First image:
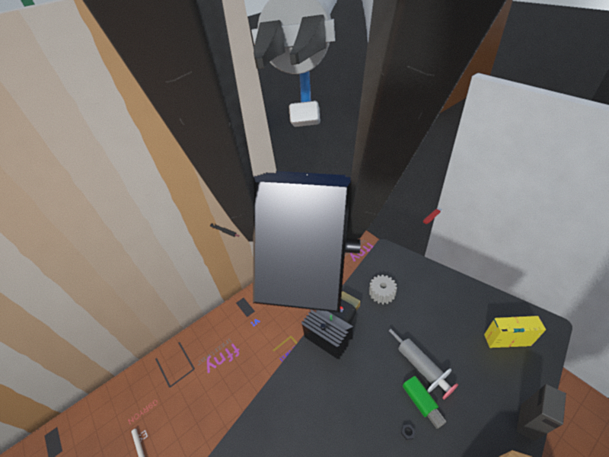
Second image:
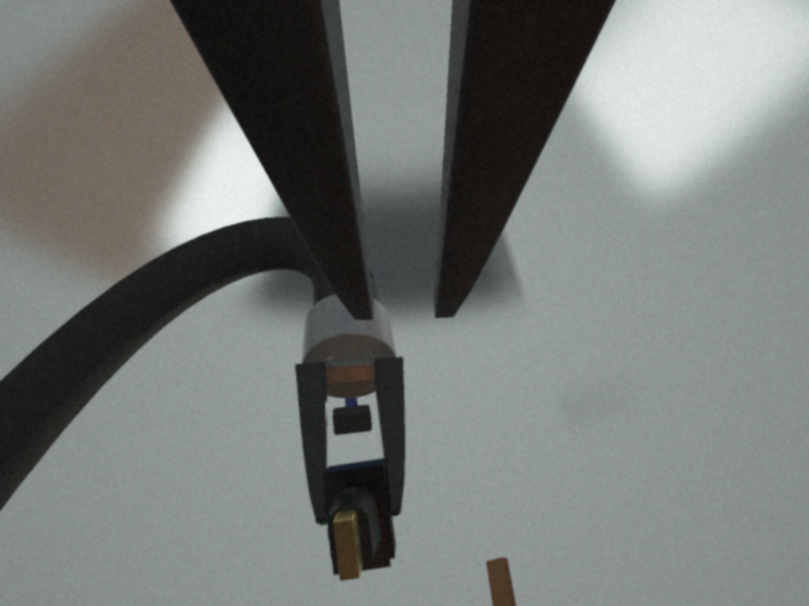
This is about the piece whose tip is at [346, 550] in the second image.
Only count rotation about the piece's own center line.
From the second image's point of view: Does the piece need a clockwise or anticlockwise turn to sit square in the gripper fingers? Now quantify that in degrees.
clockwise, 4 deg
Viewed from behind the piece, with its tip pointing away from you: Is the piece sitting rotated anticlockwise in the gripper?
no
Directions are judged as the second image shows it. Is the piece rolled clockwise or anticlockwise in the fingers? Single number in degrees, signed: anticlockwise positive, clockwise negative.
4
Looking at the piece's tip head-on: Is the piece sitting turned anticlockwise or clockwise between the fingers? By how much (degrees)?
anticlockwise, 4 deg
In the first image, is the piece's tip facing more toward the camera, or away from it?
away
